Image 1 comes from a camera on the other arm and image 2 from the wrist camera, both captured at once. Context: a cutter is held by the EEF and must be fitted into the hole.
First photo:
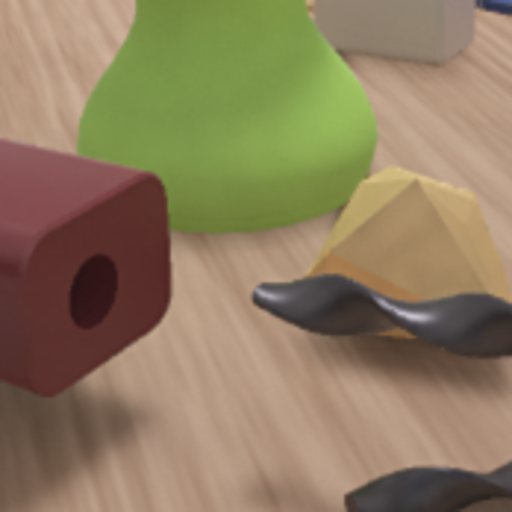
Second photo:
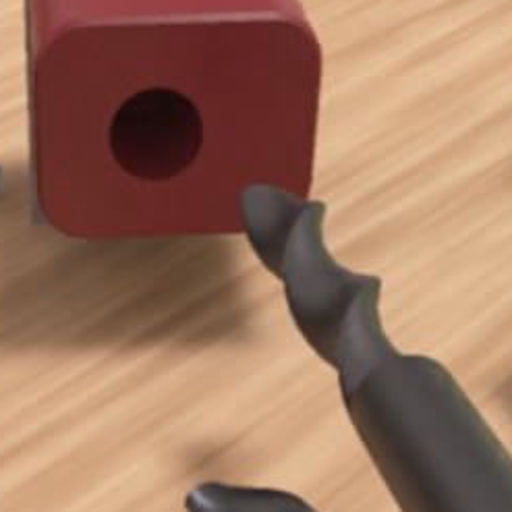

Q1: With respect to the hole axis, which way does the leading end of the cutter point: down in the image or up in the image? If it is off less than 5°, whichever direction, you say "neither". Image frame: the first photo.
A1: Down
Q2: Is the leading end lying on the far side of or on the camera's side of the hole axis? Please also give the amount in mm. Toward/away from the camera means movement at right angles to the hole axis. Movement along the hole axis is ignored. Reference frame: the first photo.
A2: 11.2 mm to the far side
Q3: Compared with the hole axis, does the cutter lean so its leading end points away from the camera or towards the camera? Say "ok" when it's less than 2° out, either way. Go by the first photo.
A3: ok
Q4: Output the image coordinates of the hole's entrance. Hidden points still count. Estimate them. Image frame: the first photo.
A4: (93, 291)
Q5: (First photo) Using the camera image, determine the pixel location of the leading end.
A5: (266, 295)
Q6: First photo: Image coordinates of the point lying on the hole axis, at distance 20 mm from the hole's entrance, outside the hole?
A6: (186, 319)
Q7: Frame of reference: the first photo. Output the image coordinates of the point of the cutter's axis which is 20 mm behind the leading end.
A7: (371, 310)
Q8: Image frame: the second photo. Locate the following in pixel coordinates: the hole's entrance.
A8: (156, 135)
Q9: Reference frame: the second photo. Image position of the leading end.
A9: (276, 207)
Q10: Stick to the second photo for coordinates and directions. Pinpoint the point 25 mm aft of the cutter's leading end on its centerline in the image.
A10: (320, 275)
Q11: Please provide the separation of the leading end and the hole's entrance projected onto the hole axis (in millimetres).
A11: 27.0
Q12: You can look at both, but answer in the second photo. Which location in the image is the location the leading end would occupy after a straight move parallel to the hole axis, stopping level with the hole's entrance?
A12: (250, 129)
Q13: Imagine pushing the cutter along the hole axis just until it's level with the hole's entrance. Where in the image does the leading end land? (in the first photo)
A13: (141, 260)
